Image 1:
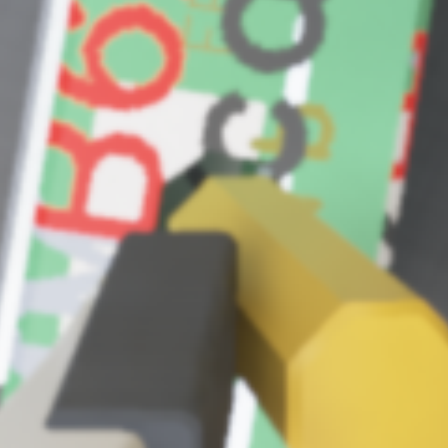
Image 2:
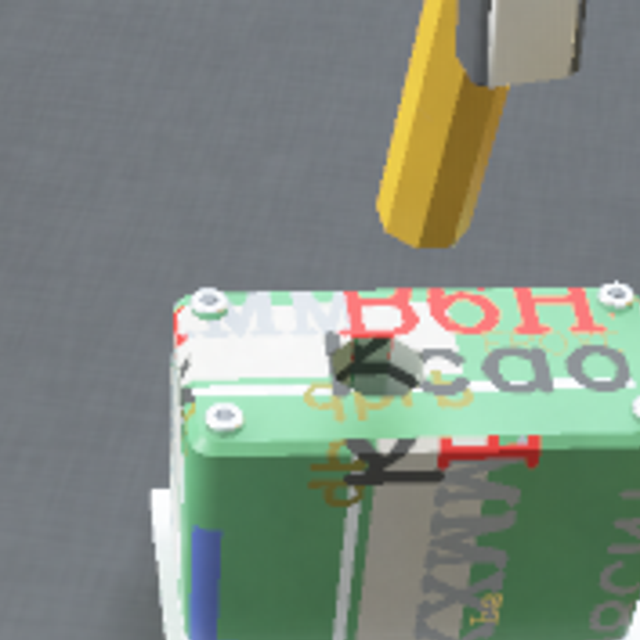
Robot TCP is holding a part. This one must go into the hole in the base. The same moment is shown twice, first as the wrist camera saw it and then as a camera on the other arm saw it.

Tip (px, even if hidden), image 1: (236, 245)
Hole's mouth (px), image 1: (223, 222)
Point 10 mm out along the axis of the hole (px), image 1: (226, 245)
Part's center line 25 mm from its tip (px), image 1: (287, 299)
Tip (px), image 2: (421, 220)
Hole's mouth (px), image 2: (379, 365)
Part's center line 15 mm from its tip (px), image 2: (443, 139)
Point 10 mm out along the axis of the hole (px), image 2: (385, 313)
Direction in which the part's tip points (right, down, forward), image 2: [-0.17, 0.50, 0.85]
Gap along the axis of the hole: 26.7 mm
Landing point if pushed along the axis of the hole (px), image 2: (403, 364)
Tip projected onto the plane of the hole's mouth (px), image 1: (227, 185)
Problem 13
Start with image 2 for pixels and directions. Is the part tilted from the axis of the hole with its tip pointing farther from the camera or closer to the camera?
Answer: Farther
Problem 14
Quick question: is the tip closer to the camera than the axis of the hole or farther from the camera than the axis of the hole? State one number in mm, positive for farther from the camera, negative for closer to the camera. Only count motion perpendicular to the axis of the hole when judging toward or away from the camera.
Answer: 1.0
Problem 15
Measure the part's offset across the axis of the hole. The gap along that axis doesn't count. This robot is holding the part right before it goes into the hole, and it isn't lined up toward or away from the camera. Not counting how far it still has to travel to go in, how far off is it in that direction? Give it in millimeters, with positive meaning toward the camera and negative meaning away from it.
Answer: -1.0 mm
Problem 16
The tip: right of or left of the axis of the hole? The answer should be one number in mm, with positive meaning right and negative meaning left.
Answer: 3.8
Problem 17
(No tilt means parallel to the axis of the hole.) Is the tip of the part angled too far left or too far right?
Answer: Too far left
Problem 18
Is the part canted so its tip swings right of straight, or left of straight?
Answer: Left
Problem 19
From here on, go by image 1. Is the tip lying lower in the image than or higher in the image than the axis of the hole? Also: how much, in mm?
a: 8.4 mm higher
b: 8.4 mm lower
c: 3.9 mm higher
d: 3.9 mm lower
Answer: c
